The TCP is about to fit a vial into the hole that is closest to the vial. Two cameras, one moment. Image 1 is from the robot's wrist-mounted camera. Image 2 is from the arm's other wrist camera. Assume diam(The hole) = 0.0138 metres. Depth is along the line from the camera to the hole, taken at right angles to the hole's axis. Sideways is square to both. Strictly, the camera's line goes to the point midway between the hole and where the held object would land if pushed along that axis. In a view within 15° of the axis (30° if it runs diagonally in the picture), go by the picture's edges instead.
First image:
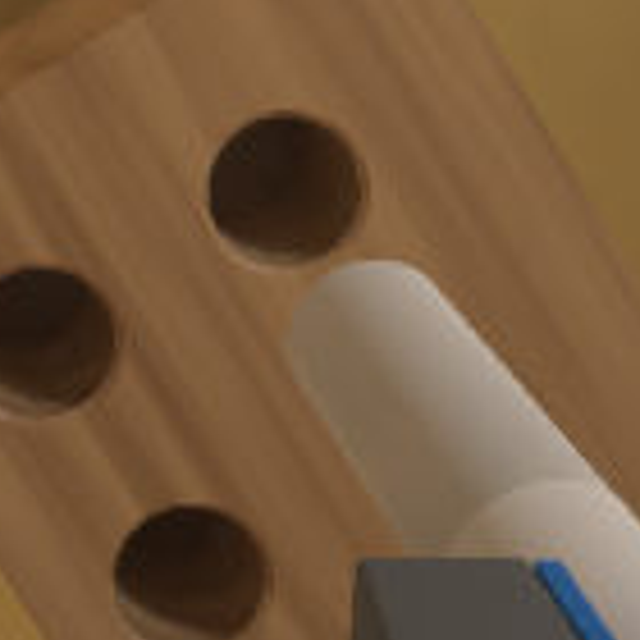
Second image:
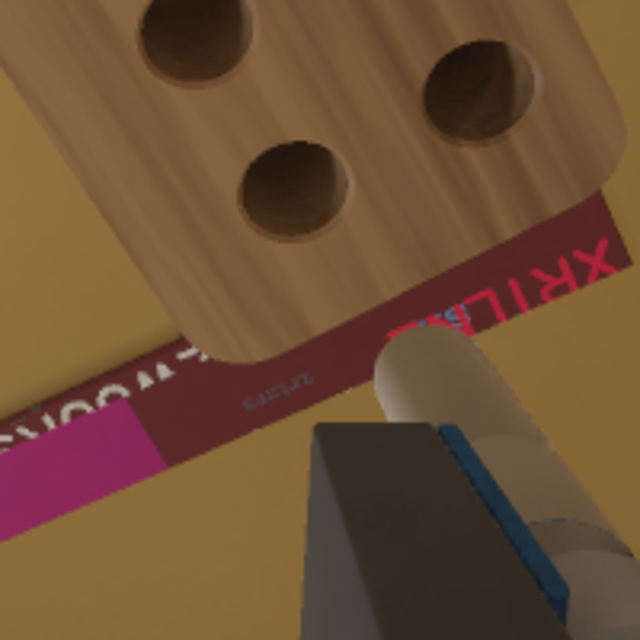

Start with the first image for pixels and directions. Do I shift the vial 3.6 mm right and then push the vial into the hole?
No. Swing the vial's back end 8° left and 14° up in the image, pivoting on its tip. Then make that move, and slide it straight in.
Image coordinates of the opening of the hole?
(285, 193)
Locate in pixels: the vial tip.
(360, 326)
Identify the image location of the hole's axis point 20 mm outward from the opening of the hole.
(344, 249)
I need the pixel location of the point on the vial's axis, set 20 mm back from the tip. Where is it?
(500, 514)
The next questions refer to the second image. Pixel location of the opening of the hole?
(295, 191)
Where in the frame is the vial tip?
(430, 375)
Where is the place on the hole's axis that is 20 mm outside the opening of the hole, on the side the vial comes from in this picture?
(340, 279)
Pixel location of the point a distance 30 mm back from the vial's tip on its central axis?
(528, 542)
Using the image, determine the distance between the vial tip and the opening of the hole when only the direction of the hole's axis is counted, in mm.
37.9 mm
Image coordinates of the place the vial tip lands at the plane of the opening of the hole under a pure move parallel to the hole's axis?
(325, 186)
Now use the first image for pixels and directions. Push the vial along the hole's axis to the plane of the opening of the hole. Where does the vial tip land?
(244, 202)
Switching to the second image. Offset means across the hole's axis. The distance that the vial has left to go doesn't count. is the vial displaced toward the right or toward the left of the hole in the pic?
toward the right
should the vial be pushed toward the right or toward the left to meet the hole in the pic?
toward the left
